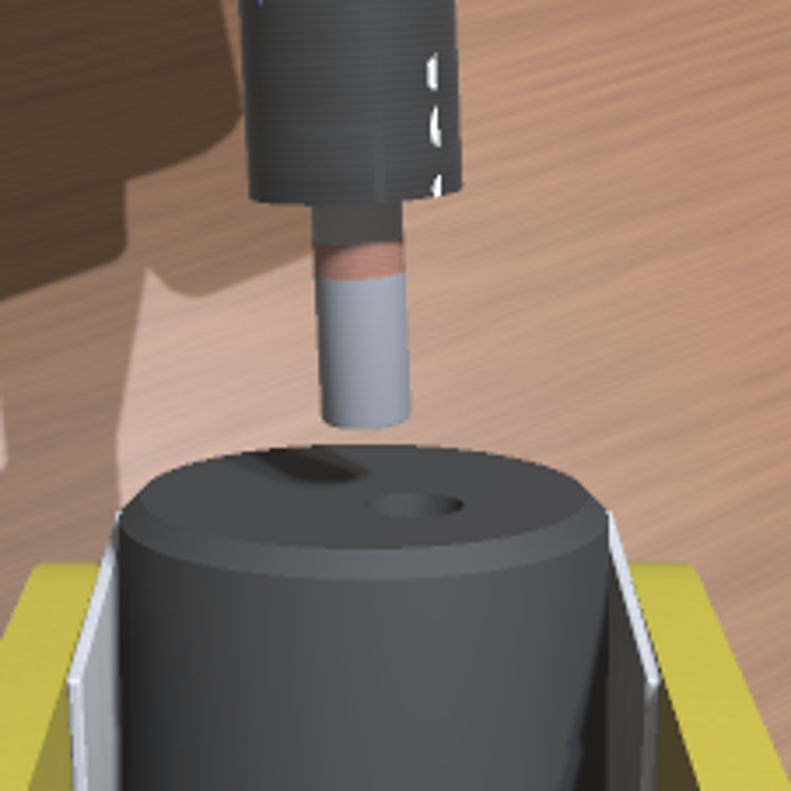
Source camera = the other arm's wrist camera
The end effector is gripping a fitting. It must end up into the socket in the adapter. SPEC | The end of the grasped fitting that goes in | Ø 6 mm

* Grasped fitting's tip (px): x=366, y=418
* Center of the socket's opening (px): x=413, y=504
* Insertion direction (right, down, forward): [0.00, 1.00, 0.06]
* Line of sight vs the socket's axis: 76°
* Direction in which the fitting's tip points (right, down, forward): [0.05, 0.99, 0.11]
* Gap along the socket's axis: 5.2 mm
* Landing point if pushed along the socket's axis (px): x=366, y=495
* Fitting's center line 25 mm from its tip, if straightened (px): x=366, y=41
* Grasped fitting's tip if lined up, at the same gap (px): x=414, y=425

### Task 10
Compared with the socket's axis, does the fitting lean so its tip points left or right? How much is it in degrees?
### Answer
Right, 3°

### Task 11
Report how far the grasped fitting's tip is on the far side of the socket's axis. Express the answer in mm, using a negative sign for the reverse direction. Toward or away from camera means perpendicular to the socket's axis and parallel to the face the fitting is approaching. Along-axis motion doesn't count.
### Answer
2.4

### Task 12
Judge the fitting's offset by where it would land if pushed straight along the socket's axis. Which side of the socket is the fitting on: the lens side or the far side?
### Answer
the far side

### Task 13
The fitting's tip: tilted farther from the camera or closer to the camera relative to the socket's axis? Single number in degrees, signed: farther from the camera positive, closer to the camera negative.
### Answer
3

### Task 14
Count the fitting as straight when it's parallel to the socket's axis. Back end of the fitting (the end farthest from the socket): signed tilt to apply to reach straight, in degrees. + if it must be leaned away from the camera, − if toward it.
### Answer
3°
